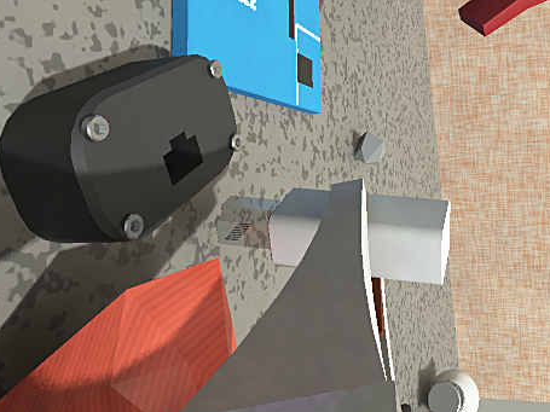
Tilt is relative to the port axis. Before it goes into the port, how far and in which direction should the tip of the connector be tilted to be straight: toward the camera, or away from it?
3° away from the camera
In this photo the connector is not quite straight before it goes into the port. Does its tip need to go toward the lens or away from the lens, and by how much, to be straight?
Away from the lens, 3°
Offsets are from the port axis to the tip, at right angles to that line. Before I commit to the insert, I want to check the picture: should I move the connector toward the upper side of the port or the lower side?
Move it toward the upper side in the picture.
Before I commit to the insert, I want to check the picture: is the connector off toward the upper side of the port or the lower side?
It's off toward the lower side in the picture.
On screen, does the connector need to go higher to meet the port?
Yes
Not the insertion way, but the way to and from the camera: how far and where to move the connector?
15.3 mm closer to the camera
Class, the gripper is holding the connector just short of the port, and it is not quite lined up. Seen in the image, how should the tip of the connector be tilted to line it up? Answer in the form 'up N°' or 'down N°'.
down 7°
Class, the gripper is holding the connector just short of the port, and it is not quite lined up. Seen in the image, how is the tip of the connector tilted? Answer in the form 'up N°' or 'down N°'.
up 7°
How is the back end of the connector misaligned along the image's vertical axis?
Tilted down
